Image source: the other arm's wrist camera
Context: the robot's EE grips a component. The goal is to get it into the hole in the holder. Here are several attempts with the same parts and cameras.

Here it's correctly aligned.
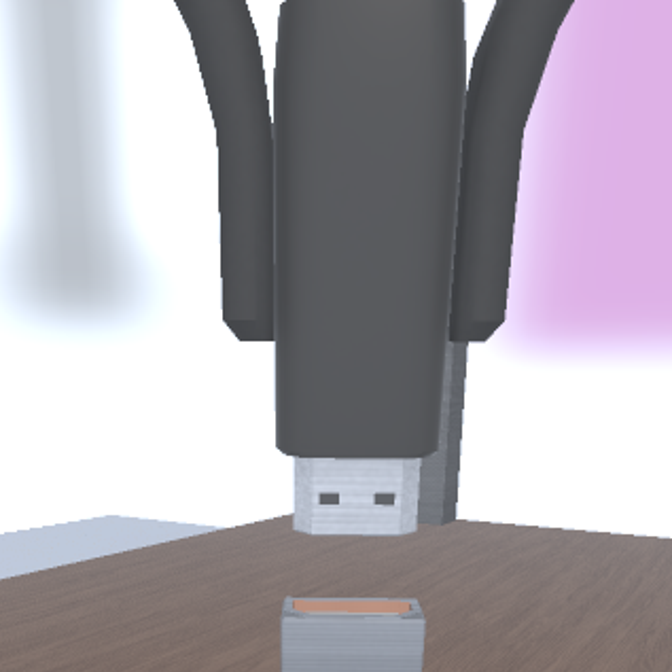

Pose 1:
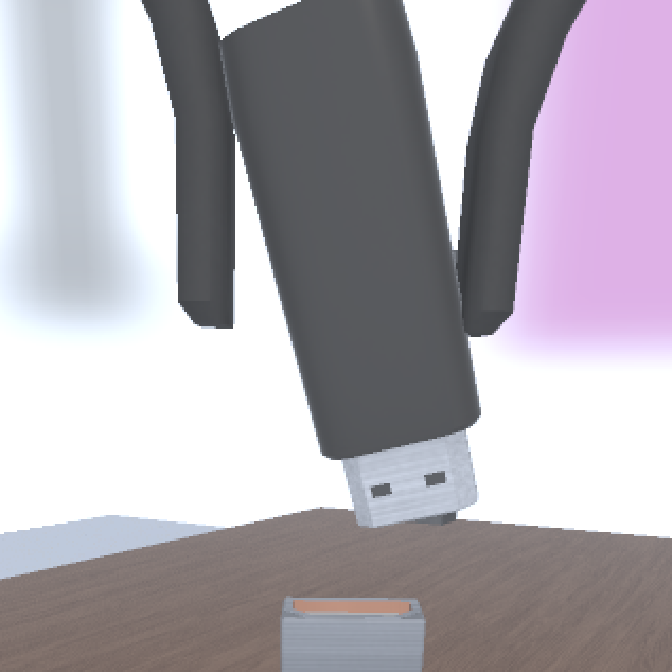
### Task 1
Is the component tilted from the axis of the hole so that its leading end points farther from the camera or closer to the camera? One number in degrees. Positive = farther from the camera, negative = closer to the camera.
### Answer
3
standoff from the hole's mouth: 11.1 mm
